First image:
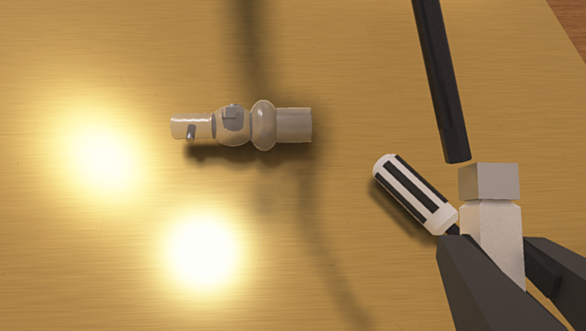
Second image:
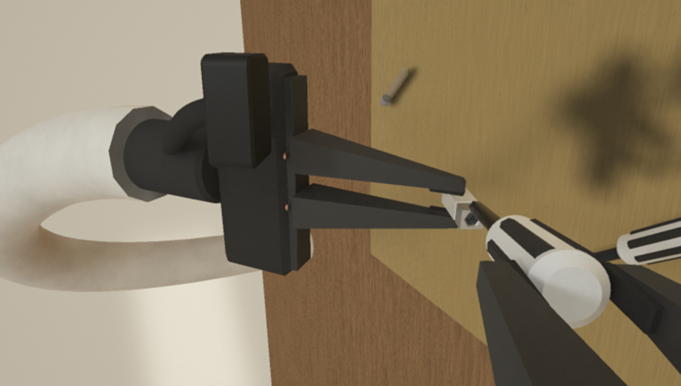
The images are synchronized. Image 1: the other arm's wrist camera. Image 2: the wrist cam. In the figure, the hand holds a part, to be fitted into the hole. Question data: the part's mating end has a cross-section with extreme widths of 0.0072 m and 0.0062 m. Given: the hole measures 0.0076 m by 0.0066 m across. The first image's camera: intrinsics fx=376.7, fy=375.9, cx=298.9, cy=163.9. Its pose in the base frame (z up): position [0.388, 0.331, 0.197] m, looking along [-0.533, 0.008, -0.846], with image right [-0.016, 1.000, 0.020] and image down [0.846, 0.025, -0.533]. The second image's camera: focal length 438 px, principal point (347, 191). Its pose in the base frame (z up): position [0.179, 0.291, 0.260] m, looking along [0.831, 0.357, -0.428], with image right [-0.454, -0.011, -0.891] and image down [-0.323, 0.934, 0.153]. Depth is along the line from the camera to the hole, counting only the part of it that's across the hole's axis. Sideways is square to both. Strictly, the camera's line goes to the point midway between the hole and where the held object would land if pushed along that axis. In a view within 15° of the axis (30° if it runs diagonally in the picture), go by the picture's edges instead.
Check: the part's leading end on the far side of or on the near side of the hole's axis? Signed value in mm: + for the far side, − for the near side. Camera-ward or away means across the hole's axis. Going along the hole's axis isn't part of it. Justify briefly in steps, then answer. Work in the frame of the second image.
The second image: leading end at (475, 207), hole at (472, 219)
The first image: leading end at (458, 161), hole at (486, 166)
Let g be the gap along the axis, d the offset away from the second image's camera, and s the offset to the right in the second image
s ≈ 5.1 mm
In the second image it looks -4.3 mm out along the axis: 0.51 g + 0.86 d - 0.02 s = -4.3
In the first image it looks 1.4 mm out along the axis: 0.99 g - 0.13 d - 0.05 s = 1.4
Solving: g = 1.0 mm, d = -5.4 mm
So: -5.4

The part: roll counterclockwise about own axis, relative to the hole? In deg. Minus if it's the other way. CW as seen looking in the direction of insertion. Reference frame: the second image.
-7

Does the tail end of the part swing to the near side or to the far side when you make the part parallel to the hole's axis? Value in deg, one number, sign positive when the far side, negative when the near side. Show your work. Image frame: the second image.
Leading end at (475, 207)
50 mm back along its center line: (496, 225)
If it were straight, that would be at (516, 255)
The difference has a component of 32.7 px to the near side
At about 2.16 px/mm, that's 32.7 / 2.16 = 15.1 mm
Its tail end leans asin(15.1 / 50) = 18° that way, so its leading end points to the far side
So: +18

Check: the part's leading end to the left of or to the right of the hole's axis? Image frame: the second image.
right
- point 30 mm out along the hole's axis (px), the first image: (480, 63)
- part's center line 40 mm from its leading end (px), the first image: (429, 20)
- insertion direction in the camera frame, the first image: [-0.02, 0.99, -0.15]
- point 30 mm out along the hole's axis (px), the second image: (494, 247)
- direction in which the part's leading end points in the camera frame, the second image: [0.13, -0.11, 0.99]
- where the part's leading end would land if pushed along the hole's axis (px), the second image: (474, 206)
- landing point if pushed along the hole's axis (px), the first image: (458, 165)

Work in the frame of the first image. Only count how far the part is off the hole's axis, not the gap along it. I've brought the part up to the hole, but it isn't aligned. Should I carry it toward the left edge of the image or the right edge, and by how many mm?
The right edge, 6.9 mm

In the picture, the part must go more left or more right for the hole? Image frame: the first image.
More right
